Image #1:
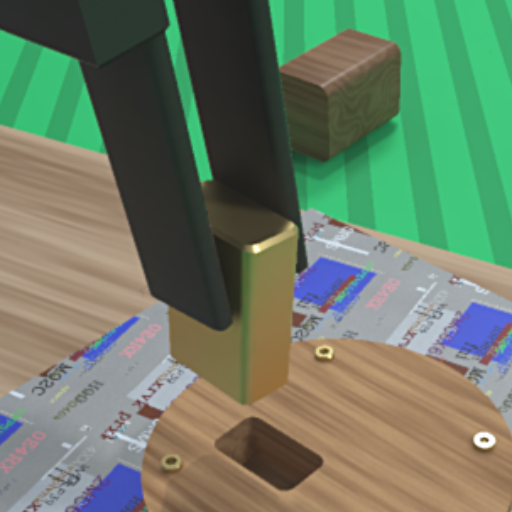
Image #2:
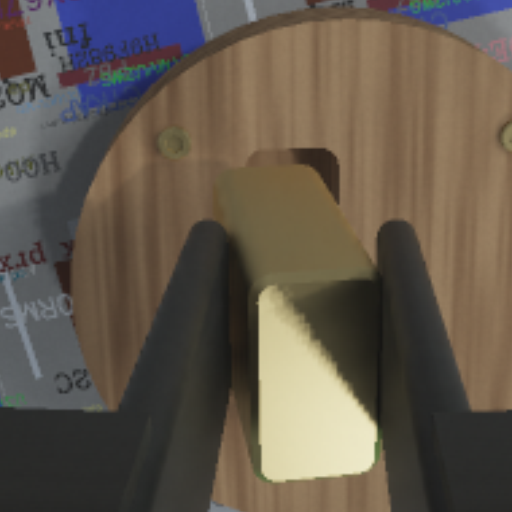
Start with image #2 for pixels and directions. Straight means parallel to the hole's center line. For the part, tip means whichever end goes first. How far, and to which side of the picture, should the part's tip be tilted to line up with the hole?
6° to the right
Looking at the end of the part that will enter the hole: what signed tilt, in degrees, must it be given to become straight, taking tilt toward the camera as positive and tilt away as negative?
-4°
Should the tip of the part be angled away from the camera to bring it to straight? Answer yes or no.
yes
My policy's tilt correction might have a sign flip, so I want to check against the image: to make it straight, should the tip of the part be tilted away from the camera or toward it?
The tip should be tilted away from the camera.
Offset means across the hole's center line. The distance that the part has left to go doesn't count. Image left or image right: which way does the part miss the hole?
Image left
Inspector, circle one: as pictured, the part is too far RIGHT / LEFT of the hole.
Left
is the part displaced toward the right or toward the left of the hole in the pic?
toward the left
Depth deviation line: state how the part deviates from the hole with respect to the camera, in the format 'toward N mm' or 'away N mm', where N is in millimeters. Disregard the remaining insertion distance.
toward 5.5 mm
